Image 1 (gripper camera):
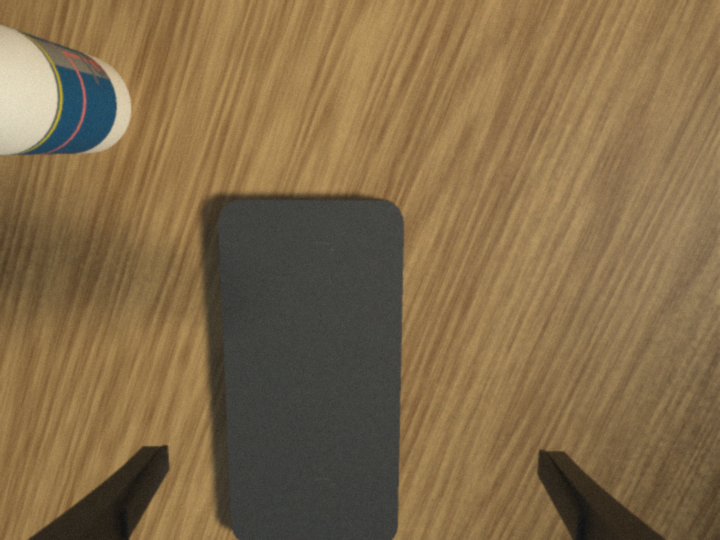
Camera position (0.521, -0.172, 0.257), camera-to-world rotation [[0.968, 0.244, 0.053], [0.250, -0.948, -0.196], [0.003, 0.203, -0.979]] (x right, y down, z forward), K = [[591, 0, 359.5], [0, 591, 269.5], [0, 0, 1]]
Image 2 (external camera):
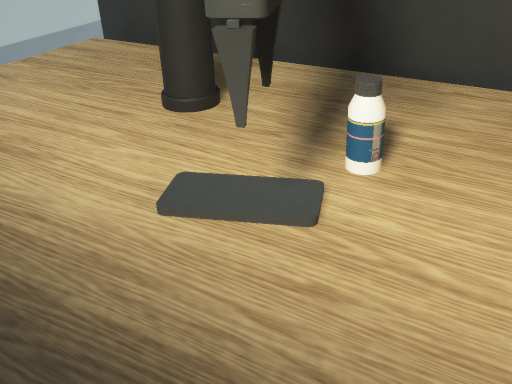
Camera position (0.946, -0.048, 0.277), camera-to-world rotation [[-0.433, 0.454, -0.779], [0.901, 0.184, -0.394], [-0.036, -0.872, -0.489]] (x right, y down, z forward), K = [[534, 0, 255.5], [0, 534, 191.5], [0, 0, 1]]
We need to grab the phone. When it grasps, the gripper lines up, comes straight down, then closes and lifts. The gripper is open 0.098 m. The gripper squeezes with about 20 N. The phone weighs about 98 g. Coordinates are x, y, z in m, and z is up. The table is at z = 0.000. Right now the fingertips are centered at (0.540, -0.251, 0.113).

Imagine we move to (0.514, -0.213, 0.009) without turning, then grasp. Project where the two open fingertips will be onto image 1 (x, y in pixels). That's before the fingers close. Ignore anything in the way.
(202, 237) and (434, 240)

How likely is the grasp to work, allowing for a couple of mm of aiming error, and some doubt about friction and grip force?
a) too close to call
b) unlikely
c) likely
a

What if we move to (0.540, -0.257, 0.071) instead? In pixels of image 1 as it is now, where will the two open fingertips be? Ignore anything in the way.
(205, 409) and (495, 412)

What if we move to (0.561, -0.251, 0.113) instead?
(245, 474) and (611, 479)

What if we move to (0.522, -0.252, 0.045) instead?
(178, 356) and (438, 359)

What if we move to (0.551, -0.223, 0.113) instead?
(231, 369) and (611, 375)
